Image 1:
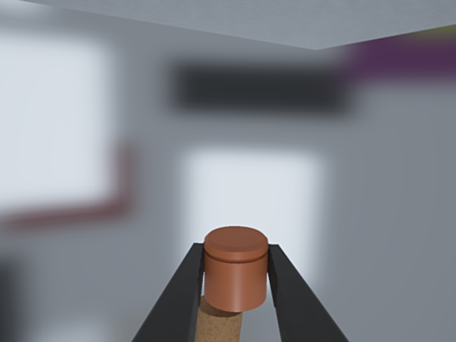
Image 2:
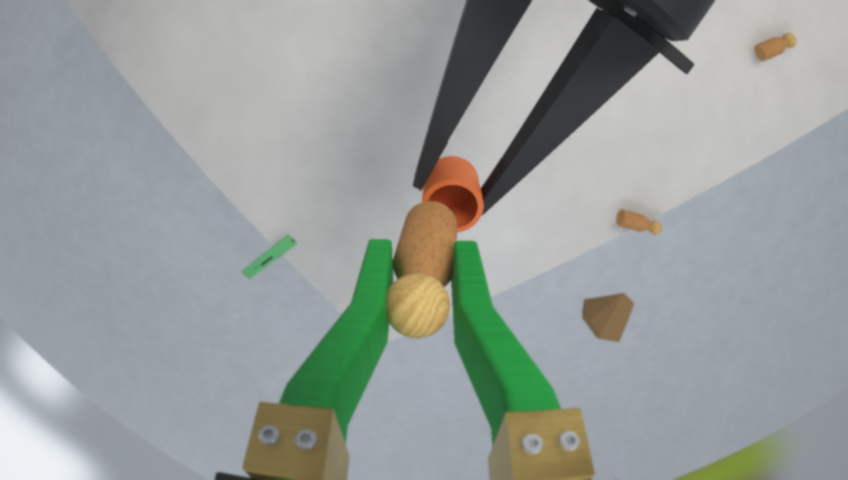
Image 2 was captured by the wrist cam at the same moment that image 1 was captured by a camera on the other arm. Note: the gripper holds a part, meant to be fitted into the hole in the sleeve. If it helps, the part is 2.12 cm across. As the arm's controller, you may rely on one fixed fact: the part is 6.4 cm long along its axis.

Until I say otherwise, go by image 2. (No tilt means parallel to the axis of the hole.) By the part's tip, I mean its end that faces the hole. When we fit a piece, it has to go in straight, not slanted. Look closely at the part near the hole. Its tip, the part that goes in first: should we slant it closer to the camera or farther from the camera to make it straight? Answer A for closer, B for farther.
A
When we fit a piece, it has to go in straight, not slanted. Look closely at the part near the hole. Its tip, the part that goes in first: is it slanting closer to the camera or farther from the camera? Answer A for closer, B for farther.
B
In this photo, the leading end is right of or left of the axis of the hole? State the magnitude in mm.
8.9 mm left
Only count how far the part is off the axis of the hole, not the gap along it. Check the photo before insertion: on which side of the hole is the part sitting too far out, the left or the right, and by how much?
The left, 8.9 mm
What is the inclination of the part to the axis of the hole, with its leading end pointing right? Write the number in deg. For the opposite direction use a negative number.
+3
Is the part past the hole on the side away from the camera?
Yes
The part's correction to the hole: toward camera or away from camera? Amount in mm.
Toward camera, 2.9 mm.
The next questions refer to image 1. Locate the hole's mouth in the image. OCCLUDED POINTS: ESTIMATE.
(235, 293)
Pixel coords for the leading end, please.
(219, 303)
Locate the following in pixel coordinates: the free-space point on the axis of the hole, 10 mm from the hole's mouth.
(235, 315)
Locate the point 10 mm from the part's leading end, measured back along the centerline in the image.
(217, 325)
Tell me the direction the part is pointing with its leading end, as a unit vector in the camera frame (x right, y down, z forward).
[0.12, -0.99, -0.08]
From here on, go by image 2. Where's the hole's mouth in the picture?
(452, 207)
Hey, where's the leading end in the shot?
(430, 225)
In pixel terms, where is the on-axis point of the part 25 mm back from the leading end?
(425, 255)
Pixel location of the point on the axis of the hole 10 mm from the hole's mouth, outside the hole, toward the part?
(453, 220)
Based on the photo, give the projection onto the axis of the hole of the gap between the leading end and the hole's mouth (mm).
8.9
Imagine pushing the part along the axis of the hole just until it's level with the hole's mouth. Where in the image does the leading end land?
(431, 213)
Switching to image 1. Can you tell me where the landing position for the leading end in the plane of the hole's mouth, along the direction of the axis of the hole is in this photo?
(219, 285)
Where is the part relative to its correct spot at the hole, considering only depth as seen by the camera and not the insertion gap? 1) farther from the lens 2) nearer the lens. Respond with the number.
1
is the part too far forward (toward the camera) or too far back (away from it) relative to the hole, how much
too far back, 6.6 mm
